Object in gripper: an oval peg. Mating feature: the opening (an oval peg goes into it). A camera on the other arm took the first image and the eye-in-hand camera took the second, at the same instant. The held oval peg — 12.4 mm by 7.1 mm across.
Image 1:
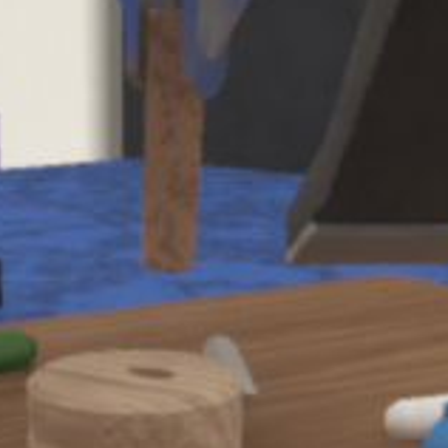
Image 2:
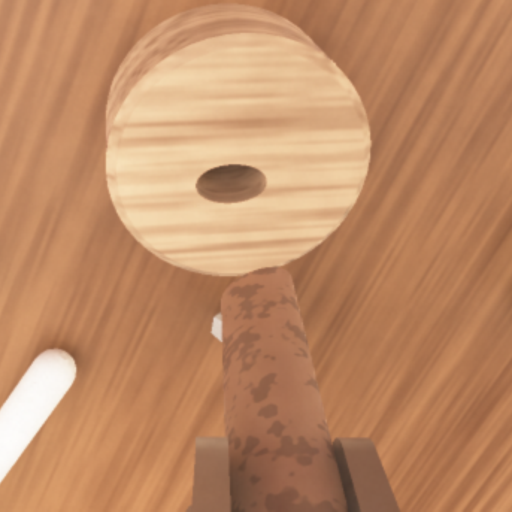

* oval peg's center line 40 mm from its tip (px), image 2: (279, 468)
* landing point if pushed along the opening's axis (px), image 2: (232, 217)

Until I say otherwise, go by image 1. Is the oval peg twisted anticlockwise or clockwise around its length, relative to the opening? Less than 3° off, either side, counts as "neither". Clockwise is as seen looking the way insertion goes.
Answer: anticlockwise
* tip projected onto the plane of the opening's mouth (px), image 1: (166, 365)
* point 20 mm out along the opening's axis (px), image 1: (150, 287)
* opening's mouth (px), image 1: (149, 372)
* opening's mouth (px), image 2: (231, 184)
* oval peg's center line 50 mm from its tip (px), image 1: (177, 35)
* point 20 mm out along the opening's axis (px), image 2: (251, 240)
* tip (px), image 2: (256, 290)
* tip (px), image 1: (167, 266)

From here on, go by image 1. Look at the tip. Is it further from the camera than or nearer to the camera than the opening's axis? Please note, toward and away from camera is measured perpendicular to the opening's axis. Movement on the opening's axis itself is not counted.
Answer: further

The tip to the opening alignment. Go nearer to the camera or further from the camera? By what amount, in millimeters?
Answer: nearer, 6.1 mm
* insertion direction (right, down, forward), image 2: [-0.13, -0.42, 0.90]

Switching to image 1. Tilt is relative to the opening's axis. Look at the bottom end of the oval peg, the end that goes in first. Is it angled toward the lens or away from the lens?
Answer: away

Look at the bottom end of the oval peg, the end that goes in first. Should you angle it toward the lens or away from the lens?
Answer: toward

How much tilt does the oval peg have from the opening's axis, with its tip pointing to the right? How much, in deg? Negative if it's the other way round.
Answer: -2

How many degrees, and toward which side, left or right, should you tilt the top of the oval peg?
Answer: 2 degrees, left
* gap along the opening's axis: 23.6 mm

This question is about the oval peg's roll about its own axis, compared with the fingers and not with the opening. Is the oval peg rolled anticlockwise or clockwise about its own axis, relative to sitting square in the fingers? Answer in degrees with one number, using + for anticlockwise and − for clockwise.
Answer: 29

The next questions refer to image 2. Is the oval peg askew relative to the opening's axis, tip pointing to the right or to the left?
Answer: right

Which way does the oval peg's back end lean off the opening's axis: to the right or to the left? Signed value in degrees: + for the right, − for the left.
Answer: -5

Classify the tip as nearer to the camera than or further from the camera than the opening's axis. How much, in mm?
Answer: further, 7.0 mm

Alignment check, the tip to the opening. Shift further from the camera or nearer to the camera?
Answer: nearer
